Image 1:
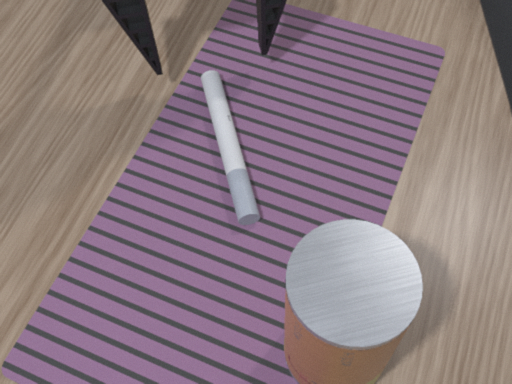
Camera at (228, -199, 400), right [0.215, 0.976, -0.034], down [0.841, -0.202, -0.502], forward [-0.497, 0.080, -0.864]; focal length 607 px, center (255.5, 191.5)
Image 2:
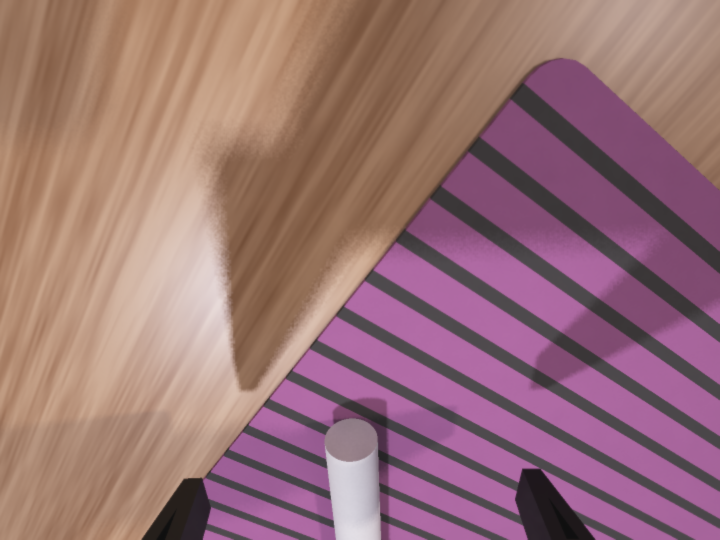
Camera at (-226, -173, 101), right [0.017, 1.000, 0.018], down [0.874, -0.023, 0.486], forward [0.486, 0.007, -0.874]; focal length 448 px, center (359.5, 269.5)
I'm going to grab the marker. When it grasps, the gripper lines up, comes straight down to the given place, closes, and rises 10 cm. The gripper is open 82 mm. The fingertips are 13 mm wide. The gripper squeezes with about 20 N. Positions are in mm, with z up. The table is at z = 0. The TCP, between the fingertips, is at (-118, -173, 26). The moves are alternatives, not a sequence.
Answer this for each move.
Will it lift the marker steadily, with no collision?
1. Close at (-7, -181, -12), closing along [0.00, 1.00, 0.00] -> No
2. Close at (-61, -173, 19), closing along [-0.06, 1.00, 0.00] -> No
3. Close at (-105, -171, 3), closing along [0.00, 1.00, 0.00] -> Yes
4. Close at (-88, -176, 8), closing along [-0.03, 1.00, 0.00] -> Yes
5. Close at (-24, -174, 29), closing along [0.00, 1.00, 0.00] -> No
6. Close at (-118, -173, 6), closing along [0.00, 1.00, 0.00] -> Yes
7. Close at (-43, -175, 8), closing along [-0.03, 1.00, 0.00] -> Yes
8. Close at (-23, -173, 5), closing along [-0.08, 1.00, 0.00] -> Yes
